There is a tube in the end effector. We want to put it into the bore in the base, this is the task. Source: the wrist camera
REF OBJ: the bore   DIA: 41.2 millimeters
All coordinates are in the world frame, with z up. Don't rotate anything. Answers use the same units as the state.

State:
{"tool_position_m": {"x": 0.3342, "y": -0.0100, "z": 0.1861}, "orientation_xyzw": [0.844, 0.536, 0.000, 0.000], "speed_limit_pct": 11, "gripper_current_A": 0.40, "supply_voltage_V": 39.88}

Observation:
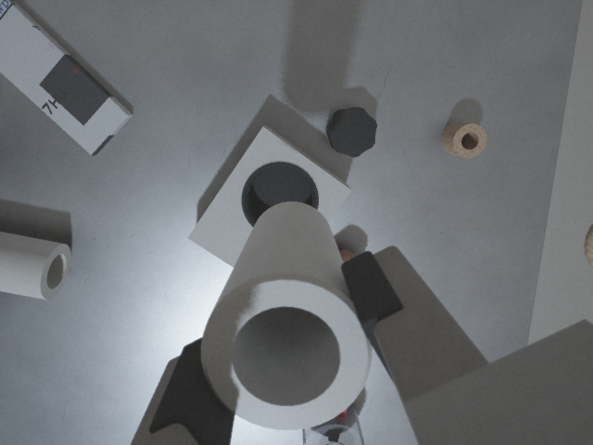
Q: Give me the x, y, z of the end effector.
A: {"x": 0.3342, "y": -0.0100, "z": 0.1861}
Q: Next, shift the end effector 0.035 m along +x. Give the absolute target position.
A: {"x": 0.3692, "y": -0.0100, "z": 0.1861}
